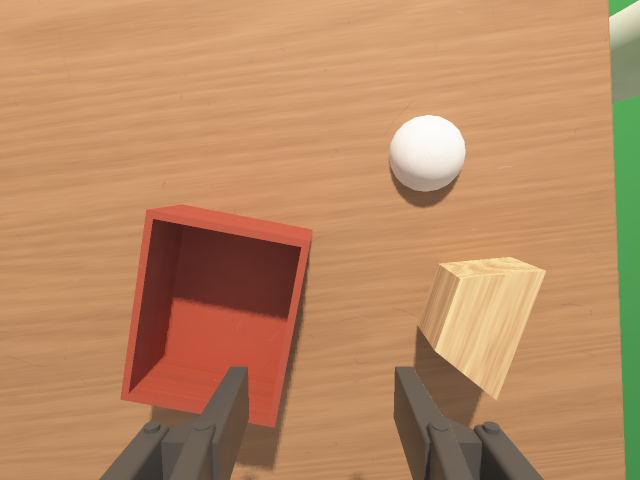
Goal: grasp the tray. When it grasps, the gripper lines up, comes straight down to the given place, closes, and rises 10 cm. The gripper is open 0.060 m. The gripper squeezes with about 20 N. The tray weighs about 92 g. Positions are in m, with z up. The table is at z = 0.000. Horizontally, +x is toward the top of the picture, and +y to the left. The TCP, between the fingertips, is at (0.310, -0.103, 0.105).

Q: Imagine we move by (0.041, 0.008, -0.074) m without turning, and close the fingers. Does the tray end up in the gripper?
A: Yes.
